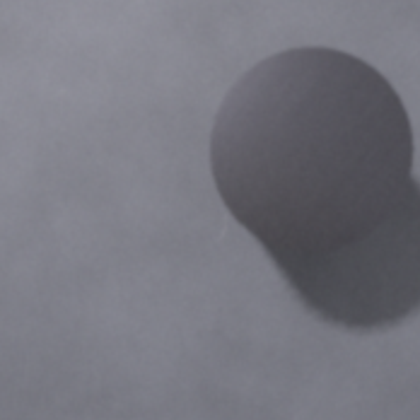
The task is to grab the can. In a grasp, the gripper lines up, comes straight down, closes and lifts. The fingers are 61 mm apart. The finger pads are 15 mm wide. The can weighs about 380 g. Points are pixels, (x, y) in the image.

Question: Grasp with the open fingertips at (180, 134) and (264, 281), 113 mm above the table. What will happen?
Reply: The fingers miss it, and close on air.
